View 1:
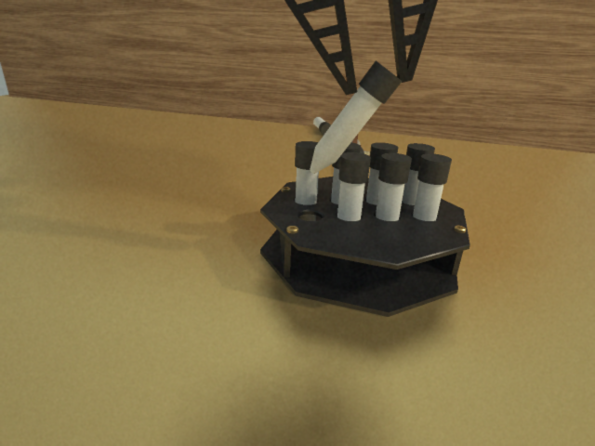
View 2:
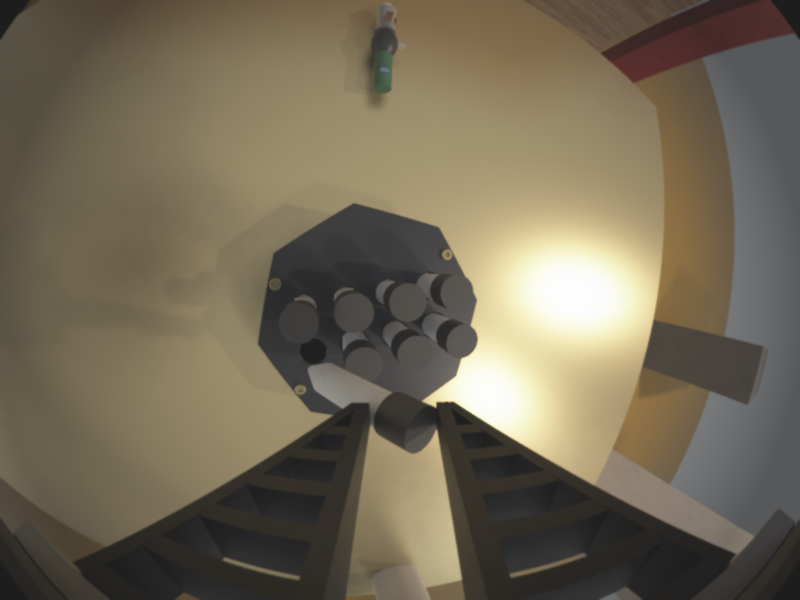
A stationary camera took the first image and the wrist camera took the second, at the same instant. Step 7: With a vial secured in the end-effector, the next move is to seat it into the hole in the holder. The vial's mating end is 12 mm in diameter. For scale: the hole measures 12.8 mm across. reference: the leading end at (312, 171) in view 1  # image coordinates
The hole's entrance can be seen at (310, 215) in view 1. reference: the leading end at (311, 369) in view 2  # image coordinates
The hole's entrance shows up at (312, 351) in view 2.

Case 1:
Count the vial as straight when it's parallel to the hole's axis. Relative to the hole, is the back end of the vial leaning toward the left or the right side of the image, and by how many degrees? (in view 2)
Toward the right side, 32 degrees
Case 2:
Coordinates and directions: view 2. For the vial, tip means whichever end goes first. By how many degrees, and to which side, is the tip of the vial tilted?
32° to the left
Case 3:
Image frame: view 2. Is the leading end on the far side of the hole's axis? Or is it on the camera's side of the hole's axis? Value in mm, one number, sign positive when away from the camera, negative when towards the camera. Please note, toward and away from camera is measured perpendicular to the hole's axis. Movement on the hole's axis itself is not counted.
+0.1
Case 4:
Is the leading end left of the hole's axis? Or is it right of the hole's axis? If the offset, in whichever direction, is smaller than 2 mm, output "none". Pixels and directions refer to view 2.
none
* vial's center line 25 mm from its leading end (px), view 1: (344, 130)
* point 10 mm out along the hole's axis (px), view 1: (311, 197)
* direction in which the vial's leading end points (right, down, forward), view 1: [-0.56, 0.71, 0.43]
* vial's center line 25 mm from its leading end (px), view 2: (349, 392)
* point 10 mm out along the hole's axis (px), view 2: (312, 358)
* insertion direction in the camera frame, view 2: [-0.26, -0.13, 0.96]
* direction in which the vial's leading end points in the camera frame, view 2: [-0.73, -0.13, 0.67]
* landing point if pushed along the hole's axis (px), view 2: (312, 351)
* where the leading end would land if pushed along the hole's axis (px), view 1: (309, 215)
